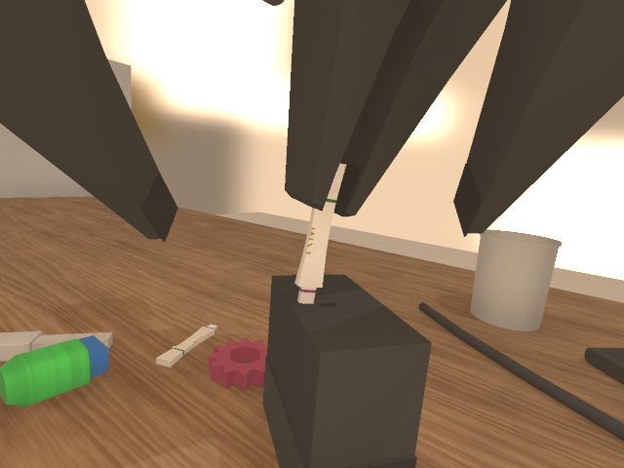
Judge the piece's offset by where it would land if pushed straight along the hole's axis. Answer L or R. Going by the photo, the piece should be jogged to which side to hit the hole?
R
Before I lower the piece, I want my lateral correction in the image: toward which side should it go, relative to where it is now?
The right.
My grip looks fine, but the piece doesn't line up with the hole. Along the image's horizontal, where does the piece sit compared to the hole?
To the left of it.
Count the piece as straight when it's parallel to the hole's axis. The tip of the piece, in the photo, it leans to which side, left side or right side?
left
